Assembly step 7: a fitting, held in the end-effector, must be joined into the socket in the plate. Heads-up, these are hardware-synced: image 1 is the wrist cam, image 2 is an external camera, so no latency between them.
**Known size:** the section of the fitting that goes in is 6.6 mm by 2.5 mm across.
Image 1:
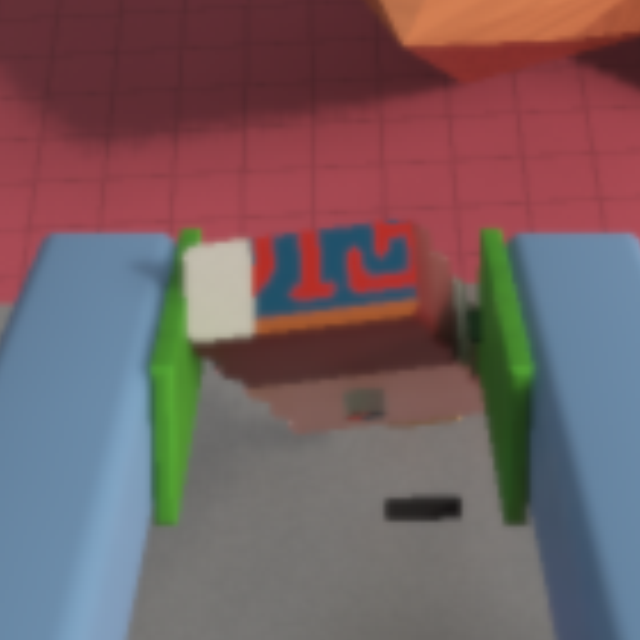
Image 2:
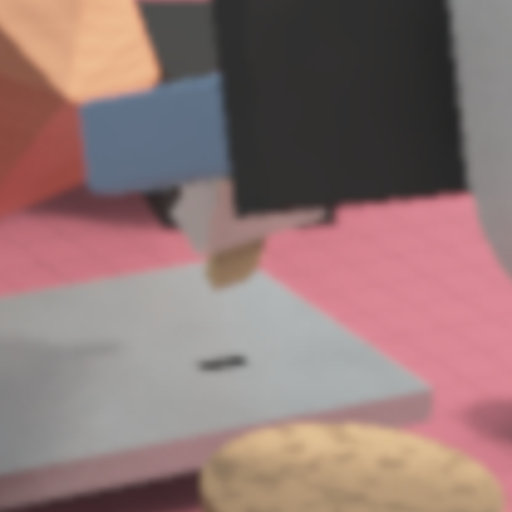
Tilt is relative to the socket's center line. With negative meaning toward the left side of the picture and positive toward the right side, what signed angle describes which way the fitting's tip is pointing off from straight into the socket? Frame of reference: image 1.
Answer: +11°
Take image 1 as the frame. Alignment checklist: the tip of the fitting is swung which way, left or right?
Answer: right
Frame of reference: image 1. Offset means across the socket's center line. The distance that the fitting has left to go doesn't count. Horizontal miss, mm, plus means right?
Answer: 0.8 mm
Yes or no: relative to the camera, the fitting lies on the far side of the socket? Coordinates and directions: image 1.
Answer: Yes
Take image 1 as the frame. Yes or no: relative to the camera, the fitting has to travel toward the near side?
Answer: Yes
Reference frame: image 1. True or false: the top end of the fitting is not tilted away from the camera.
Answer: True
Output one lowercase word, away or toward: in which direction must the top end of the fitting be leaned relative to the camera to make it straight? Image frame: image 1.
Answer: away
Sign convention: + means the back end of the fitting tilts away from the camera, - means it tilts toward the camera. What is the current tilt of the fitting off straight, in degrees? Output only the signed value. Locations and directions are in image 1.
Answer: -31
